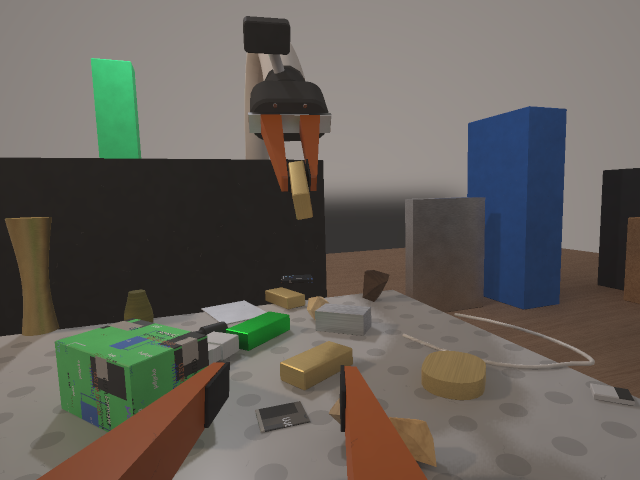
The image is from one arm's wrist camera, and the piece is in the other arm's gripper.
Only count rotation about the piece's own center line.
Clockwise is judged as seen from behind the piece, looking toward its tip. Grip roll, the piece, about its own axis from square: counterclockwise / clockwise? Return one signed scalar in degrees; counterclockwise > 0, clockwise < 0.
-10
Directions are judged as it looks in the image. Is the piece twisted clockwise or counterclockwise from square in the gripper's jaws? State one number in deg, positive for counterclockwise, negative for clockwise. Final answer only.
10
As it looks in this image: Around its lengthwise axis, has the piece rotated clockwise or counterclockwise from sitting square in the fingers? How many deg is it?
counterclockwise, 10°
